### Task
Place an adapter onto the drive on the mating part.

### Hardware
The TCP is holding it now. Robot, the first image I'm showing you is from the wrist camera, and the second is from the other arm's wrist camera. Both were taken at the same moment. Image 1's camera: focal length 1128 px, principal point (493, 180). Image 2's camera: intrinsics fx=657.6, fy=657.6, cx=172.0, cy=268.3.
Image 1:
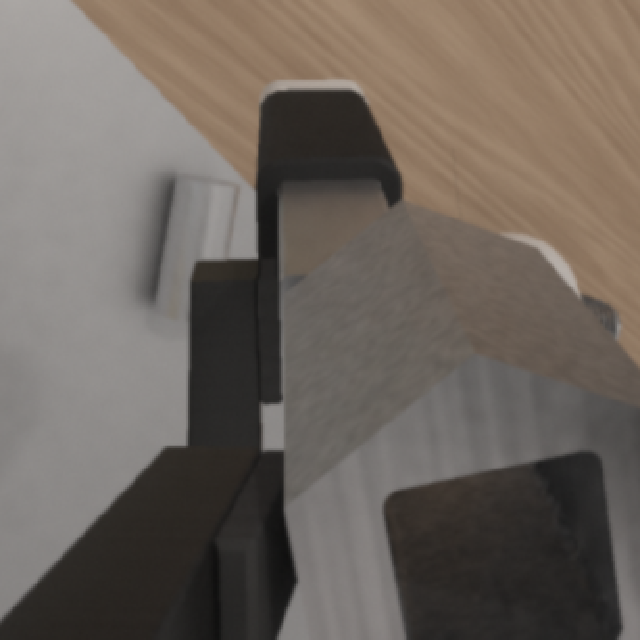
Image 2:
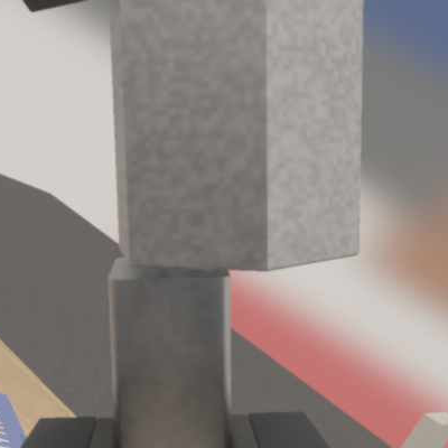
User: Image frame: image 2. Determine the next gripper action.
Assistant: Swing the adapter's rear end 2 degrees to the near side, pivoting on its leading end. Roll it 8 degrees clockwise, as seen from its rear end. Move the adapter 7 mm left. Then slide it straight on.
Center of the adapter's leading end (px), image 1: (423, 338)
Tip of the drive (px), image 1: (348, 336)
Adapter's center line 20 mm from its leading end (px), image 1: (454, 423)
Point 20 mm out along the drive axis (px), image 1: (364, 430)
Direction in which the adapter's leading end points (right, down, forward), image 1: [-0.18, -0.20, 0.96]
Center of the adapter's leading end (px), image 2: (231, 253)
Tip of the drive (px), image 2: (169, 266)
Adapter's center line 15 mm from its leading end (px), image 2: (229, 115)
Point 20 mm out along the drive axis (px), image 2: (164, 81)
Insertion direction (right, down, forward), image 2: [0.02, 0.98, 0.19]
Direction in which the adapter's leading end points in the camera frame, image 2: [0.03, 0.99, 0.16]
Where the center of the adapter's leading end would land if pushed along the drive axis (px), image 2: (231, 265)
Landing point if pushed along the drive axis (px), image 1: (421, 333)
